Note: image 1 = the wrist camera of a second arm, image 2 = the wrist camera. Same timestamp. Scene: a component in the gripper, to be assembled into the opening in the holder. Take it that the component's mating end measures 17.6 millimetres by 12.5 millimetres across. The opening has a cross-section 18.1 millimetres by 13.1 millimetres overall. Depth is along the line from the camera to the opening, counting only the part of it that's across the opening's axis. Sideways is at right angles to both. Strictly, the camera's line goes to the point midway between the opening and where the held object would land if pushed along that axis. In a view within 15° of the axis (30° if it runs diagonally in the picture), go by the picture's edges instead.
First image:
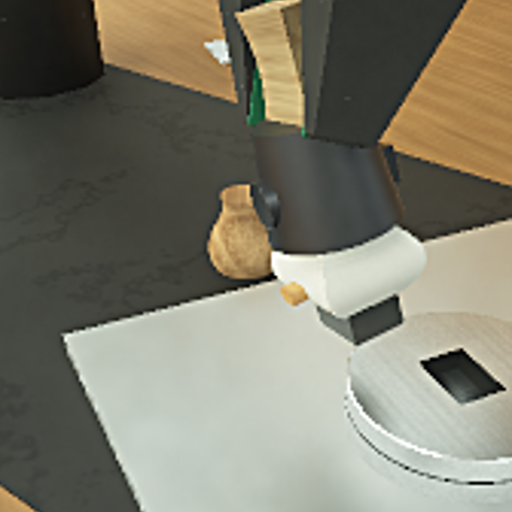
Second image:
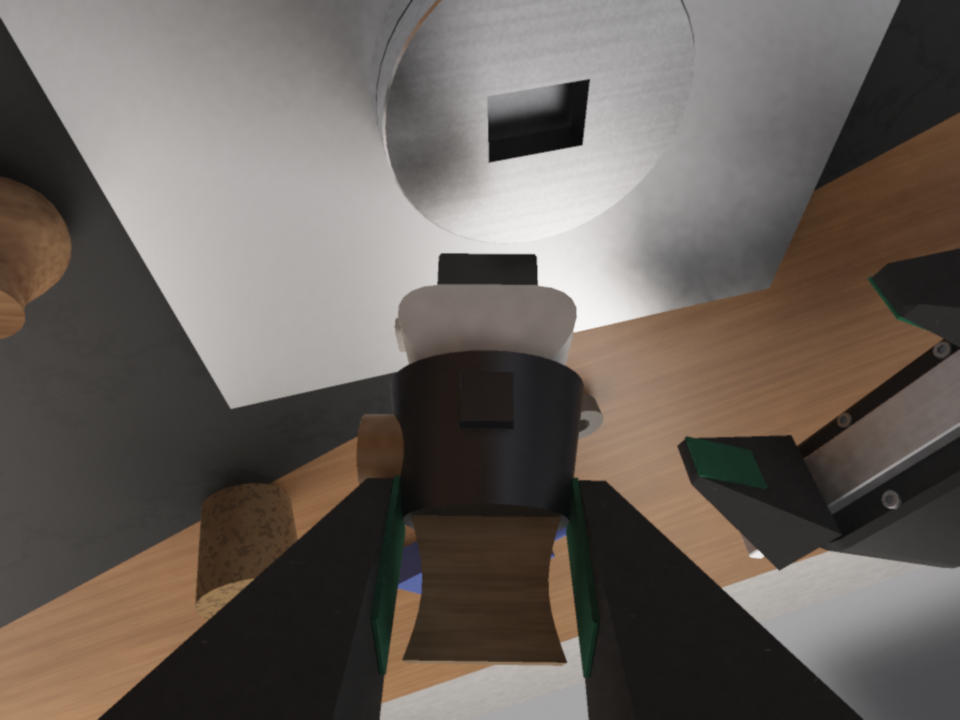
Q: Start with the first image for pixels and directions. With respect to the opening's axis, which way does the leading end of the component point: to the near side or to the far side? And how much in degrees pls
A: Near side, 6°
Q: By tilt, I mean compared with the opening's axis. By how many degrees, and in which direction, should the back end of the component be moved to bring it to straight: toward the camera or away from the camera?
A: 6°, toward the camera
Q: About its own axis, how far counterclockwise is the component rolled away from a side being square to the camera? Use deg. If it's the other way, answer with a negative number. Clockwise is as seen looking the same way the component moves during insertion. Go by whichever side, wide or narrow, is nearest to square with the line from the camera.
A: 23
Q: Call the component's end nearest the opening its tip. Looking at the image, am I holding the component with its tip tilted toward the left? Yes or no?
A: No
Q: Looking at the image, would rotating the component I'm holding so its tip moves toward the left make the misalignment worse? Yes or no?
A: No
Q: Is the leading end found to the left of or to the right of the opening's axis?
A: Left
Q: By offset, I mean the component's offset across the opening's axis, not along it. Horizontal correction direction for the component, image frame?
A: right
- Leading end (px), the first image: (361, 324)
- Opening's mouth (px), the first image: (461, 375)
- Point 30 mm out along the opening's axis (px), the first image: (482, 265)
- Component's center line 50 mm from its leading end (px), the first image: (301, 99)
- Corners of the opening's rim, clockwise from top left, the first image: (417, 362), (461, 348), (506, 389), (460, 405)
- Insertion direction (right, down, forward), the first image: [-0.01, 0.73, 0.69]
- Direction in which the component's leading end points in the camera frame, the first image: [0.27, 0.80, 0.54]
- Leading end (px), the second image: (487, 272)
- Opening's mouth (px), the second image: (537, 122)
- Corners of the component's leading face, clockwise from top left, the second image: (441, 253), (534, 253), (530, 290), (444, 289)
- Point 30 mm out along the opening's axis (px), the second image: (599, 232)
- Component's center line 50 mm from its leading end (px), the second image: (485, 543)
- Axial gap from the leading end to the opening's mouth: 13.1 mm
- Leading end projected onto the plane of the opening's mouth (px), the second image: (470, 227)
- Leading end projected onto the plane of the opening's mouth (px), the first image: (358, 369)
